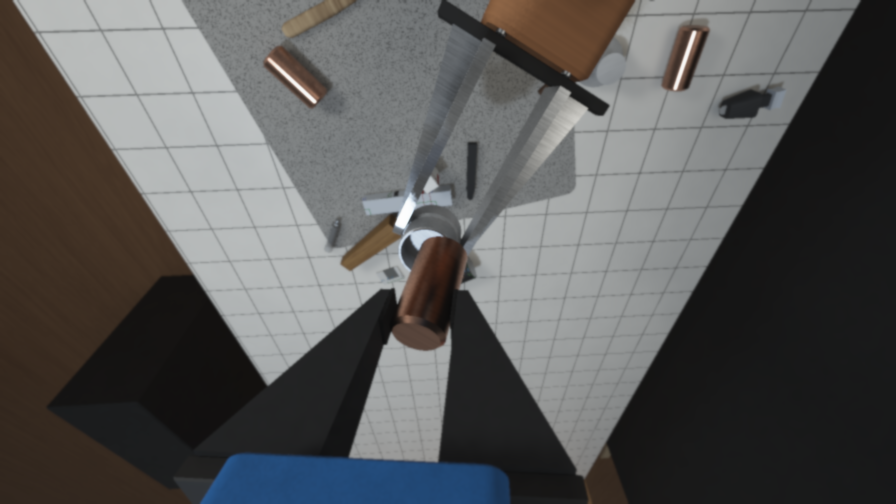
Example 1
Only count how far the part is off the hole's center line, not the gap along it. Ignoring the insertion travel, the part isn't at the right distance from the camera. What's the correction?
Move it farther from the camera.
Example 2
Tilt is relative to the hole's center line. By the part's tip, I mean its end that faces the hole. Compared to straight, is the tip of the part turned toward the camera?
Yes
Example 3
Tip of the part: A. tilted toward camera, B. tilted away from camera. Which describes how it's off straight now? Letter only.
A
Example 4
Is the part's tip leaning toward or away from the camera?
It's leaning toward the camera.
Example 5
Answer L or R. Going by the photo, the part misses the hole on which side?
R
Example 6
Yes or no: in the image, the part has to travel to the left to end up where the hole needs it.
Yes
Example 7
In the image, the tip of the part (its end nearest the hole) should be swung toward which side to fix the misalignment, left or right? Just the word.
left
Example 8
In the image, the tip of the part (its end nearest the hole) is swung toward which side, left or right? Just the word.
right
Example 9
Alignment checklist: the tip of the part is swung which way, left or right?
right
